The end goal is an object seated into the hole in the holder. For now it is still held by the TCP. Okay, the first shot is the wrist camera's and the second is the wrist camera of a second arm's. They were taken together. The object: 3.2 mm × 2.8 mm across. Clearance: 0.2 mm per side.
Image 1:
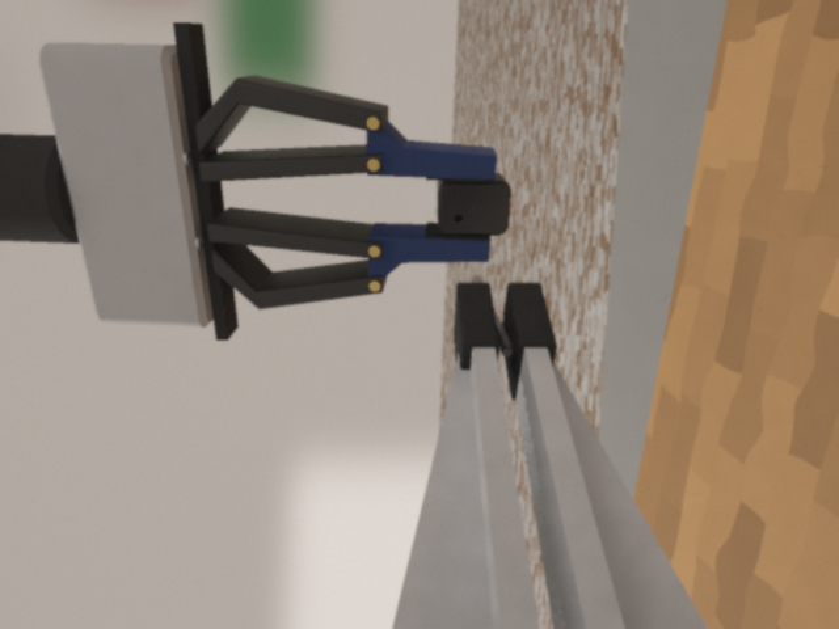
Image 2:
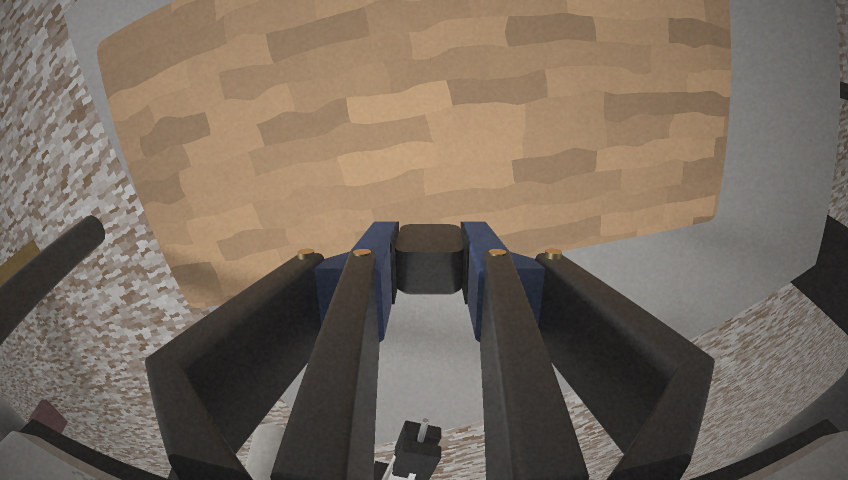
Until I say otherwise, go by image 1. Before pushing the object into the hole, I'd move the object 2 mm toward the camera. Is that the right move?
Not yet. That move goes the wrong way. Tilt the object's tail end 5 degrees left and 11 degrees toward the camera, pivoting on its tip. Twist it 20 degrees clockwise, as seen from its tail end. Move the object 2 mm away from the camera. Then guide it straight in.
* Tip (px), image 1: (476, 279)
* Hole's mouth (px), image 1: (458, 218)
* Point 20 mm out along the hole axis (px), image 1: (463, 233)
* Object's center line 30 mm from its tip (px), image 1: (503, 342)
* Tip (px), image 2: (425, 420)
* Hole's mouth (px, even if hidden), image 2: (419, 285)
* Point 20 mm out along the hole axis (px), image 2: (419, 331)
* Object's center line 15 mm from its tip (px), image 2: (421, 437)
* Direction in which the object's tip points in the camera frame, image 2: [0.15, -0.87, -0.46]
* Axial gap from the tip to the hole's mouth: 70 mm
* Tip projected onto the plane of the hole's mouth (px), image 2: (424, 285)
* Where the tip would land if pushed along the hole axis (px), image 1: (458, 214)
